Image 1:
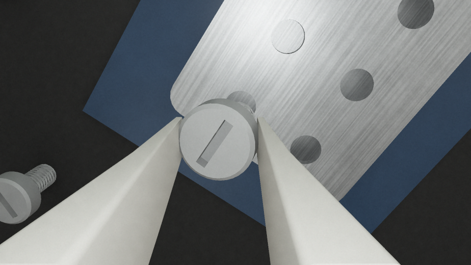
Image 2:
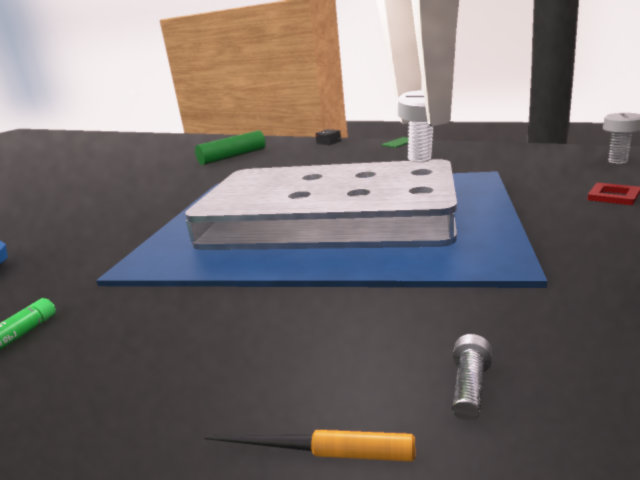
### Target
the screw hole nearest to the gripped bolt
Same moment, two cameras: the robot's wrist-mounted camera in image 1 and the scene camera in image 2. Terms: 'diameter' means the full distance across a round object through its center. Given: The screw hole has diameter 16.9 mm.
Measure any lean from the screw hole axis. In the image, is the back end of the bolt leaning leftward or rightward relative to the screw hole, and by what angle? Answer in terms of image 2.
Rightward, 4°
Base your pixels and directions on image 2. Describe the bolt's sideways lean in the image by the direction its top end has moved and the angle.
Right, 4°
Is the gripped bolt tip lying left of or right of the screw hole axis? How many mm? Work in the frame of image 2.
left, 0.5 mm
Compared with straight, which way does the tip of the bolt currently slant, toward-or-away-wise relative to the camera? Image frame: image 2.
Away from the camera
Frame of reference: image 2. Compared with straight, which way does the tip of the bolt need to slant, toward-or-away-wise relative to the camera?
Toward the camera
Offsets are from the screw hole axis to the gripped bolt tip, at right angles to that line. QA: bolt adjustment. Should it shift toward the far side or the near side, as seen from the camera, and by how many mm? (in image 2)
Near side, 1.2 mm
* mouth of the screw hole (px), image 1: (240, 106)
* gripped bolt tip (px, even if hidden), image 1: (239, 117)
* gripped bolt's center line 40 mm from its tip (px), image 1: (215, 143)
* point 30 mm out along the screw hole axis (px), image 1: (235, 121)
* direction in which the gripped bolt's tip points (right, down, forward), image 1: [0.23, -0.28, 0.93]
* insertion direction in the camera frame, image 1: [0.09, -0.30, 0.95]
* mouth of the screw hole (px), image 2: (421, 190)
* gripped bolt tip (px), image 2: (419, 158)
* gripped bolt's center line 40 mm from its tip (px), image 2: (422, 98)
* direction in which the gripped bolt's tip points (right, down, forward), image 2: [0.06, 0.85, 0.52]
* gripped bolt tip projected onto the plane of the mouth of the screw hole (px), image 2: (420, 190)
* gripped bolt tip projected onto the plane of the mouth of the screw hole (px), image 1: (242, 106)
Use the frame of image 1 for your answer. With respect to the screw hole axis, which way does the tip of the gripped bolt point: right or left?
right
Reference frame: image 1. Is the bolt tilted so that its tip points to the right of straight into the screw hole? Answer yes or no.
yes
